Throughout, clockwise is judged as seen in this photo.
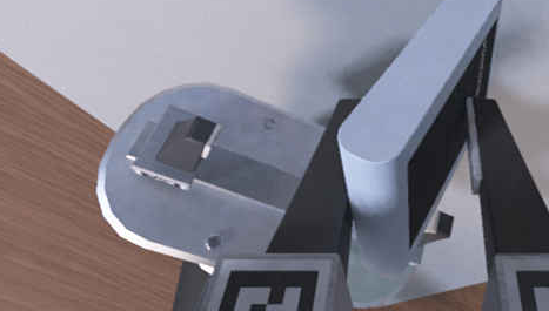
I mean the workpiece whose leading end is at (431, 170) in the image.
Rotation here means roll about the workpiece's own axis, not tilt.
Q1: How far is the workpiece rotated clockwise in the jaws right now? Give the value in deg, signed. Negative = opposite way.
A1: 28

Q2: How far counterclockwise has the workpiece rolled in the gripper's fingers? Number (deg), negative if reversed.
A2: -28
